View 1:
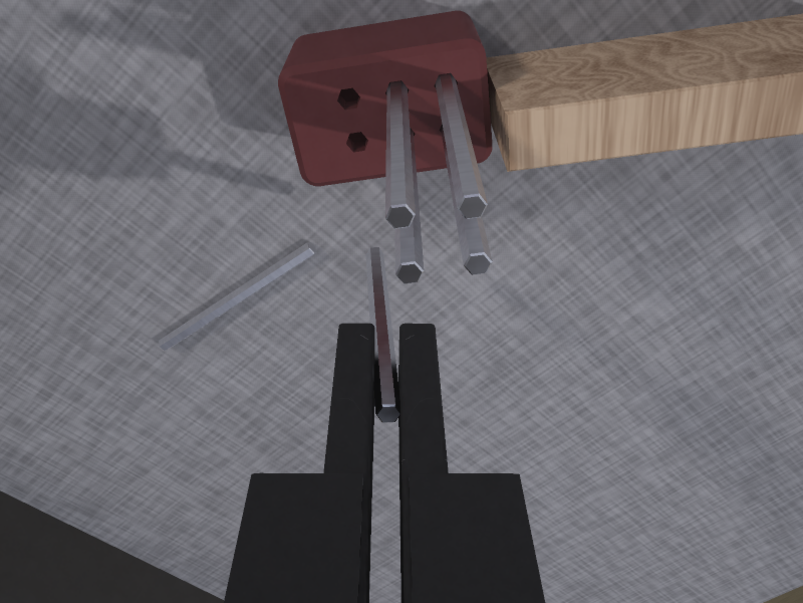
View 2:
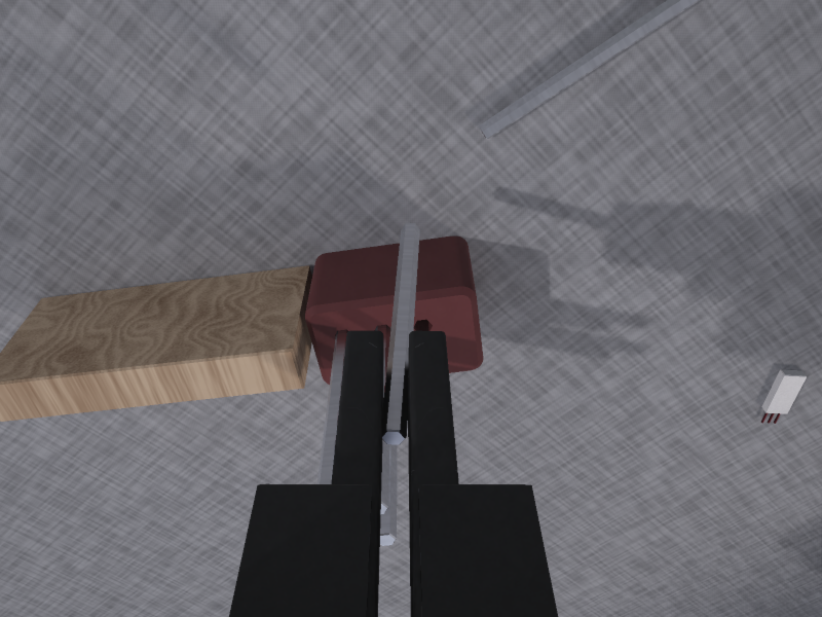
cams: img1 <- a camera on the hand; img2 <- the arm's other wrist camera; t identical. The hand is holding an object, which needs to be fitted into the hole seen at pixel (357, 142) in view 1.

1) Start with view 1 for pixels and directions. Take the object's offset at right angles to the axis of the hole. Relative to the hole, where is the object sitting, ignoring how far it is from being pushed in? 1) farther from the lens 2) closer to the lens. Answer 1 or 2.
1
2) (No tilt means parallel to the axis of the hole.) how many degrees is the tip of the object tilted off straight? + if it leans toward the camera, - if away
-5.7°
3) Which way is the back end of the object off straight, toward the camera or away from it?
Toward the camera, by 5.7°.
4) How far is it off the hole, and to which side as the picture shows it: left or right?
6.6 mm to the right
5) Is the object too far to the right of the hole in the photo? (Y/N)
Y
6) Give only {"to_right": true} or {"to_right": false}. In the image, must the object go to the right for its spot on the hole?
{"to_right": false}
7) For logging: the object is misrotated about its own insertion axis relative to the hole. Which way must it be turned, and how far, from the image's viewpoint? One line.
counterclockwise 9.4 degrees
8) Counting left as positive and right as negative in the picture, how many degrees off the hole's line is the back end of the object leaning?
-2.9°
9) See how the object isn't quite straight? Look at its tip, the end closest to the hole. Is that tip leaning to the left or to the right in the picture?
Left
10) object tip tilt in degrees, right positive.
-2.9
